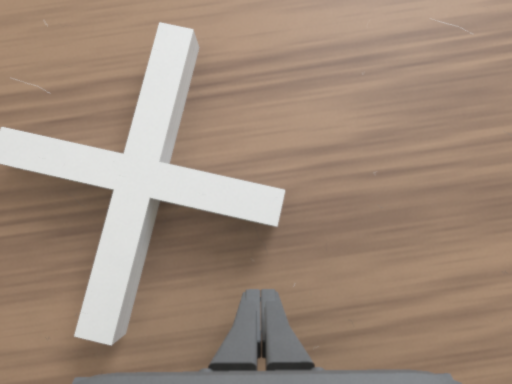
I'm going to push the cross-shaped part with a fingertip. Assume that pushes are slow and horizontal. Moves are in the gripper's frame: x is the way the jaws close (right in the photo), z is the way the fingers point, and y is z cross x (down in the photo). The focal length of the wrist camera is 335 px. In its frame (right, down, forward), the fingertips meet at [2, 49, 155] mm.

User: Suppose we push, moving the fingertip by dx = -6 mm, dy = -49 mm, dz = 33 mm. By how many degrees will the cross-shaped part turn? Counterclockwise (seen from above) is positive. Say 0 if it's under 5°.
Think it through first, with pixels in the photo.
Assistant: The push goes from [260, 297] to [246, 169].
In the photo, it goes mostly up.
The center of mass is at [142, 178].
The push's line passes right of the center of mass.
Pushing up, right of the center of mass, turns it counterclockwise.
Answer: 19
